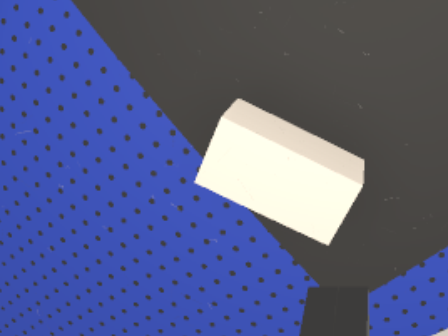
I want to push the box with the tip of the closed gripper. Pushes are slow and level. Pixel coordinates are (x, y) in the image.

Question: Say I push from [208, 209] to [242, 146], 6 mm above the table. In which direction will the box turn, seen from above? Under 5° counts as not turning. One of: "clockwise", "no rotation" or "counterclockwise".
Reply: clockwise
